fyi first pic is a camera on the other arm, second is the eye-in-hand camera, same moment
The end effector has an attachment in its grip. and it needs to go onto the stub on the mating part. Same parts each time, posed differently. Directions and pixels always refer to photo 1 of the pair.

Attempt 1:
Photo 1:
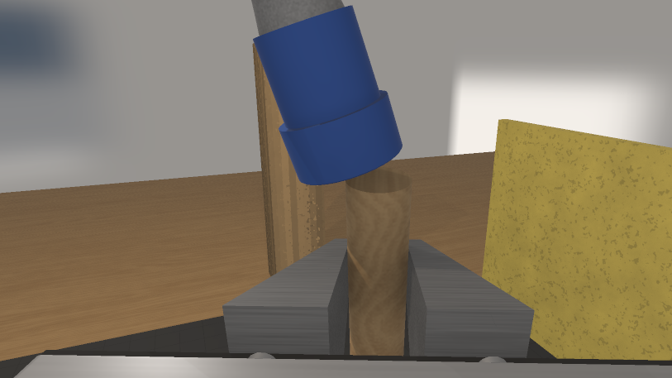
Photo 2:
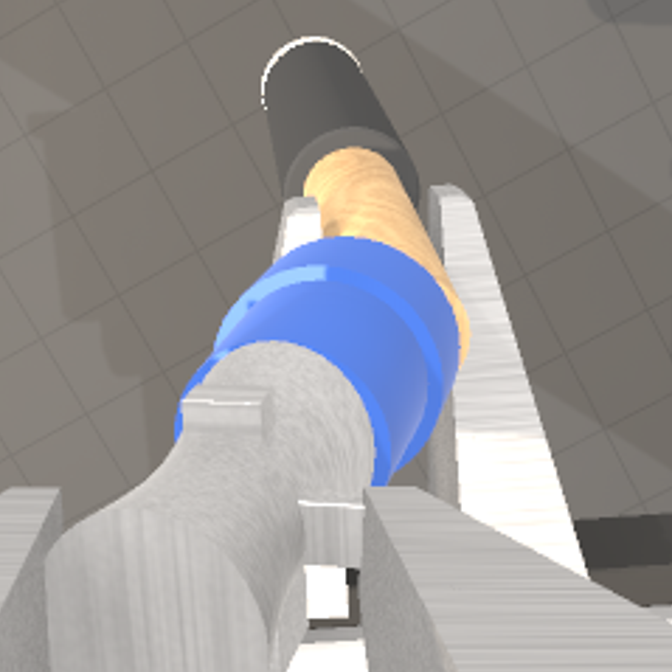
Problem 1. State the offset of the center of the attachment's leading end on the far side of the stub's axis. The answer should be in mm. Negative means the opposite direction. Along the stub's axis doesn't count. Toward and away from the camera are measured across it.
+2
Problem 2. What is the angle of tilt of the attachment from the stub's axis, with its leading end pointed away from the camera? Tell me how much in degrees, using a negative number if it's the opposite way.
-3
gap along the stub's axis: 4 mm

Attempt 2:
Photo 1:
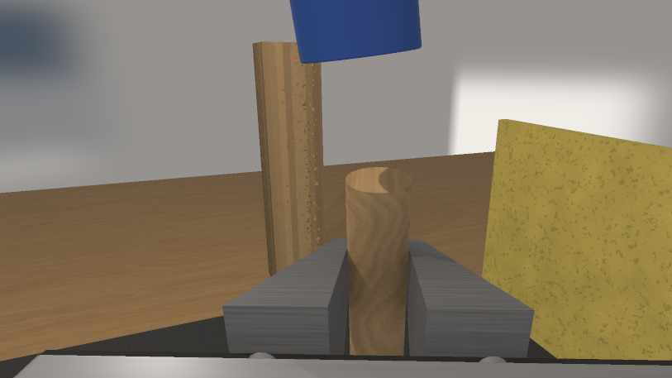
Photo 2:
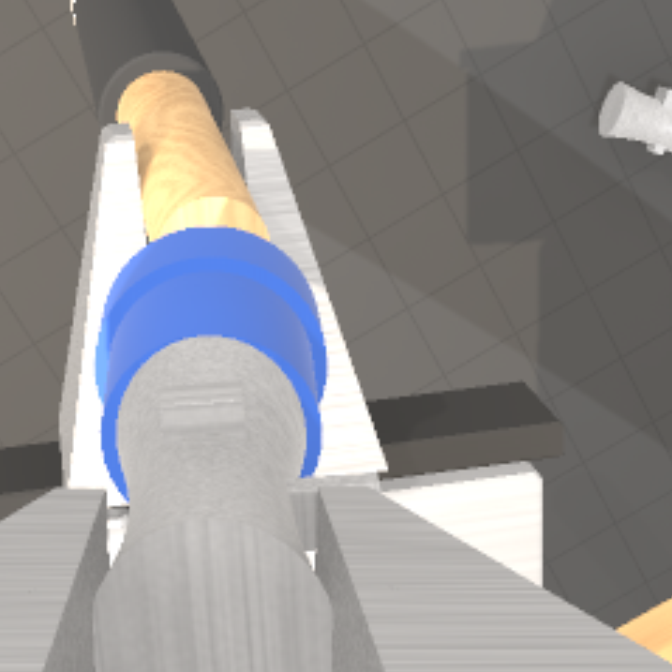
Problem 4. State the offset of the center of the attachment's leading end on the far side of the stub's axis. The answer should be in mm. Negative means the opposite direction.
+1
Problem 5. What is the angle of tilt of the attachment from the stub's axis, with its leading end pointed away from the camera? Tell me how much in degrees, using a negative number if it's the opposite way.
-5
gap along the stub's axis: 27 mm

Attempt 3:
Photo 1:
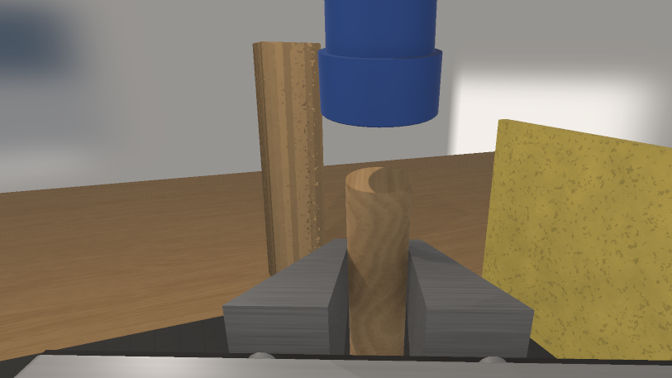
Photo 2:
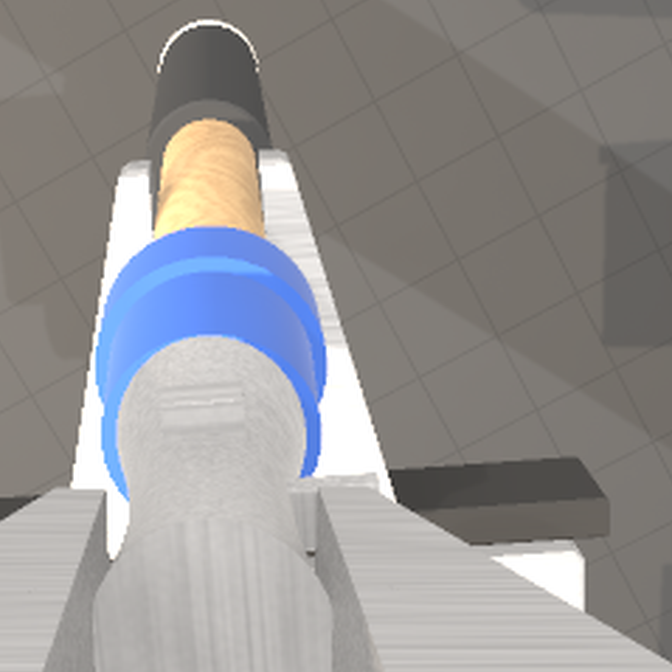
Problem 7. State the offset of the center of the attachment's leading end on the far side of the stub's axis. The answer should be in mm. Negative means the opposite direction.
0
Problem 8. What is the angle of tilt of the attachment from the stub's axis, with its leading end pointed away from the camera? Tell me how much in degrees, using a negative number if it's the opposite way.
0
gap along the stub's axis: 16 mm

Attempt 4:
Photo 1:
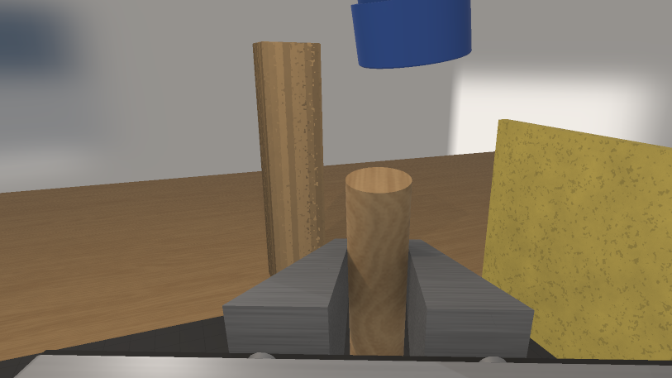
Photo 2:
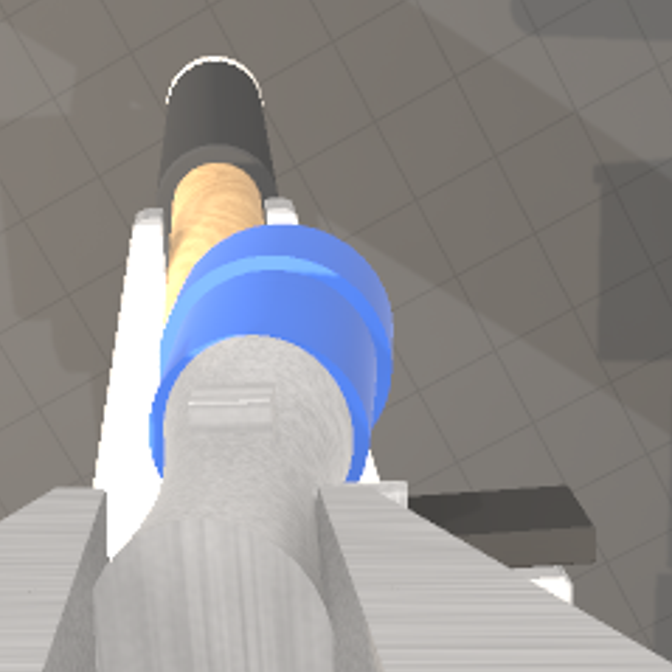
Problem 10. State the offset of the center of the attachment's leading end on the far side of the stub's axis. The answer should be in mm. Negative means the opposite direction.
+9
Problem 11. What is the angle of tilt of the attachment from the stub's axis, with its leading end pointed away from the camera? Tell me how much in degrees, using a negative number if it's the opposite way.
0
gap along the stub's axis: 25 mm
